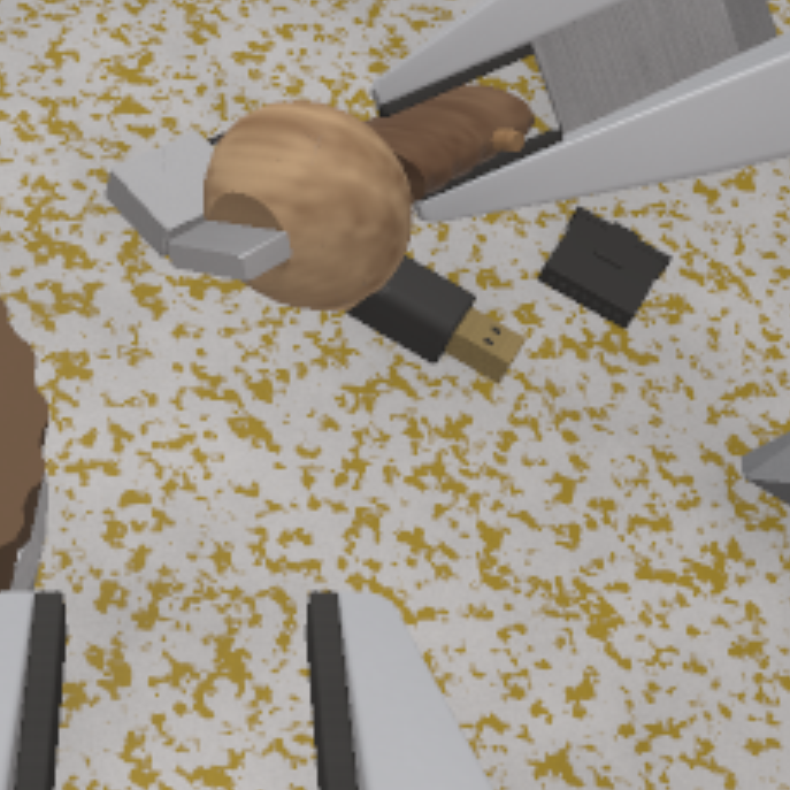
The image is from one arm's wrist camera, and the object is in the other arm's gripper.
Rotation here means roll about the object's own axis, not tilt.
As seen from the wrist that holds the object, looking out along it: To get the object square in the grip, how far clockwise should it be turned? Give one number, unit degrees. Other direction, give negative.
+18
